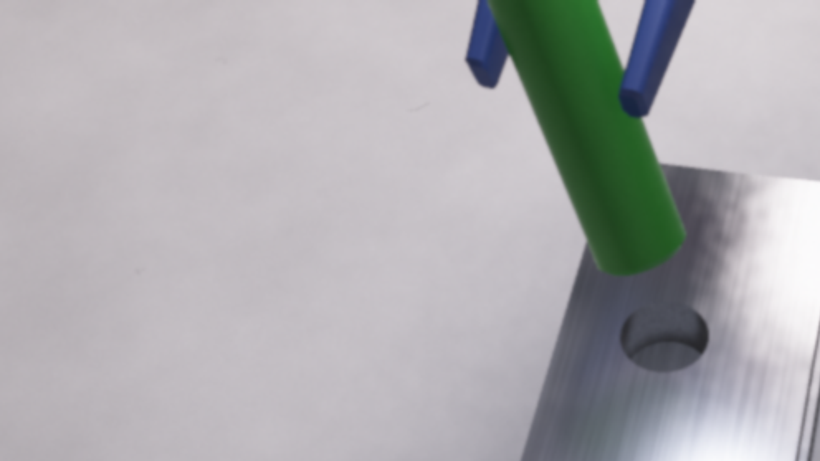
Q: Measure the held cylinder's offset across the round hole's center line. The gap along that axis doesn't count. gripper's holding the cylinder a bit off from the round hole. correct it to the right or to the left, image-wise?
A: to the right
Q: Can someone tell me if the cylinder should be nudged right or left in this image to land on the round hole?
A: It should be nudged right.
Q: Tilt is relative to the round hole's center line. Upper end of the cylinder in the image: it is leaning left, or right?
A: left
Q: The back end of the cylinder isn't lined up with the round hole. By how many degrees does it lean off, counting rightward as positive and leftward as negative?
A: -16°
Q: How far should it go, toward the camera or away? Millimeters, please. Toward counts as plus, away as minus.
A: -1.5 mm
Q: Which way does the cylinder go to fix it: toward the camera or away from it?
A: Away from the camera, 1.5 mm.
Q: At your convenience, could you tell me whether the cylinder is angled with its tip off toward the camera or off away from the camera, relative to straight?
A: Toward
